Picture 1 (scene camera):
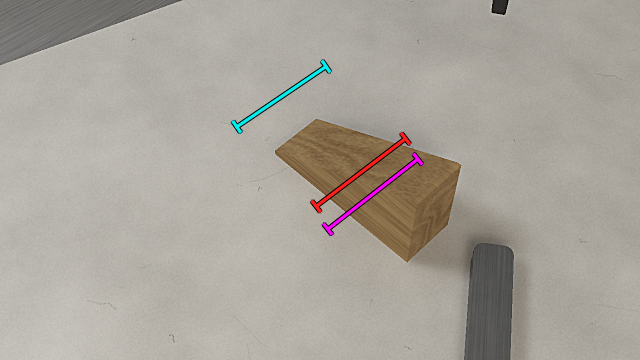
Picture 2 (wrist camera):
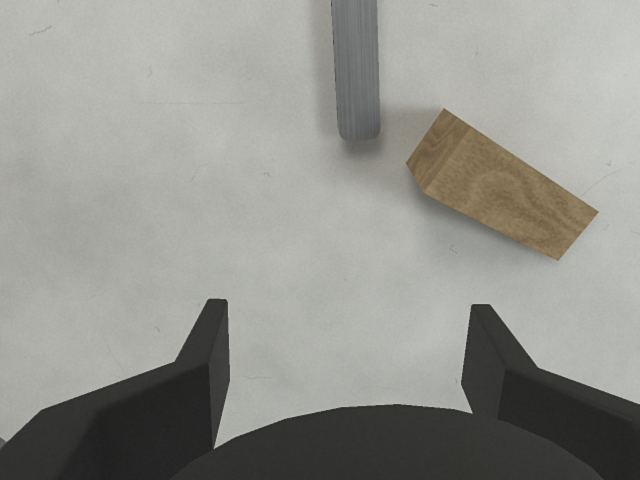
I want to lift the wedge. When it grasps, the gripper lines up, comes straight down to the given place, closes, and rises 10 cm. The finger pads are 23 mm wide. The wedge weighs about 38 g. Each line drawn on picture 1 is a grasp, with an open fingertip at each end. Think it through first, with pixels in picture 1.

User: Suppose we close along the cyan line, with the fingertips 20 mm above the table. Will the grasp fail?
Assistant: Open fingertips: [236, 126] and [326, 66]
Way in: clear.
Between the pads: nothing. They close 32 mm to the side of it.
Answer: Yes
